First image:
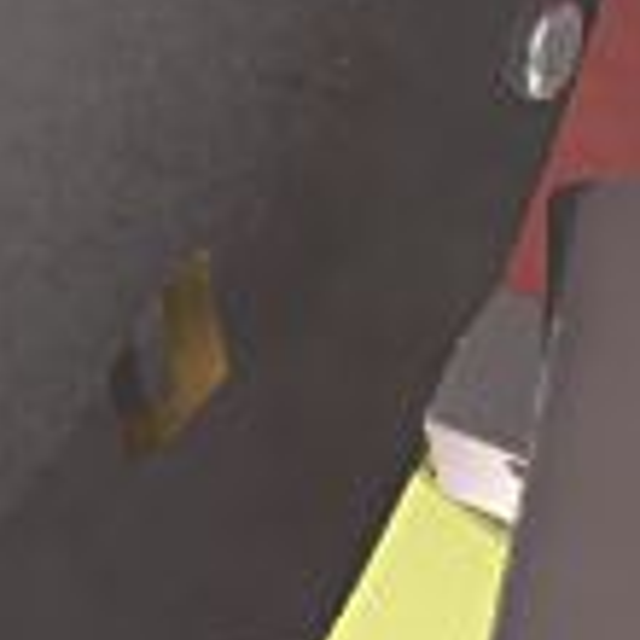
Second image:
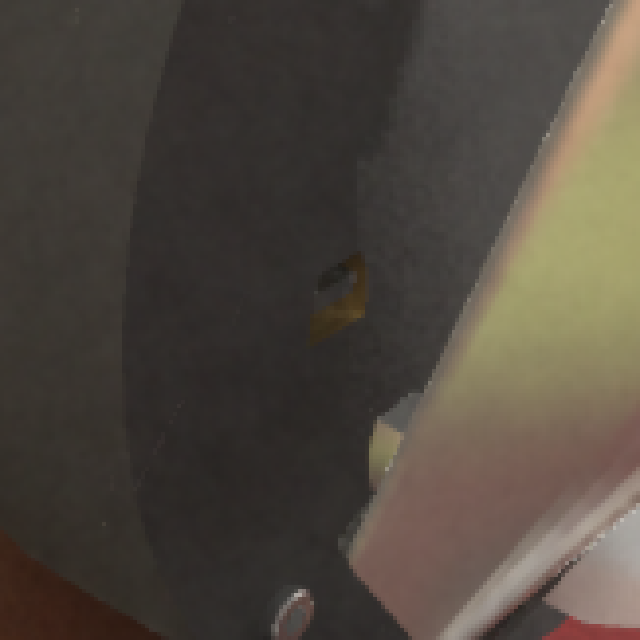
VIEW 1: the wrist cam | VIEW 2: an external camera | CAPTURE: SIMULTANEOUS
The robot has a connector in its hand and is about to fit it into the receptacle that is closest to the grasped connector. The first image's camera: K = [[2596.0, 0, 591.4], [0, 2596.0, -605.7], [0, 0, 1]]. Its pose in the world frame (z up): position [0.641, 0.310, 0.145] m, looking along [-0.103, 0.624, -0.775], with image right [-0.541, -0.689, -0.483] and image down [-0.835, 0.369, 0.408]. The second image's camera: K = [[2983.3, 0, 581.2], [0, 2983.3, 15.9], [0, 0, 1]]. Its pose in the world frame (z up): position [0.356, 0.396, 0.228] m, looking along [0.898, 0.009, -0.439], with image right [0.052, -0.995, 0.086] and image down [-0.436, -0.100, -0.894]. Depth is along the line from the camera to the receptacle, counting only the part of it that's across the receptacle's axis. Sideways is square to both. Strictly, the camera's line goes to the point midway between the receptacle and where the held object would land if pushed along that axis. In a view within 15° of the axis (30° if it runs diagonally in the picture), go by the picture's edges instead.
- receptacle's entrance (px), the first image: (168, 363)
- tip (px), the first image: (466, 393)
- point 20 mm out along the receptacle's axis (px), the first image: (524, 507)
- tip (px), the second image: (395, 434)
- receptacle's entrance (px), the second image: (339, 296)
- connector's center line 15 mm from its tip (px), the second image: (519, 499)
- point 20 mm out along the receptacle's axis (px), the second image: (503, 376)
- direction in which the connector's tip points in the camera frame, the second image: [-0.79, -0.33, 0.52]
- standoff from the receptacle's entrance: 11.4 mm
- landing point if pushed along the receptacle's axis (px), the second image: (303, 387)
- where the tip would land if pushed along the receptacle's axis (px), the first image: (277, 321)
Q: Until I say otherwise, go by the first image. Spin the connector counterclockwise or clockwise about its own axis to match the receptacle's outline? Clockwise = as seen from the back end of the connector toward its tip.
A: clockwise
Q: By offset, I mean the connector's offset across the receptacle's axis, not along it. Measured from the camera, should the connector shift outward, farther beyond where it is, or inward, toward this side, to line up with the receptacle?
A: Inward
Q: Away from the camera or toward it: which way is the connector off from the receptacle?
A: away
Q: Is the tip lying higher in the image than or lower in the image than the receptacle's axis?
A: higher
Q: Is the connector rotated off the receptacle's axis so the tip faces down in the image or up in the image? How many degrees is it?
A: up, 1.0°
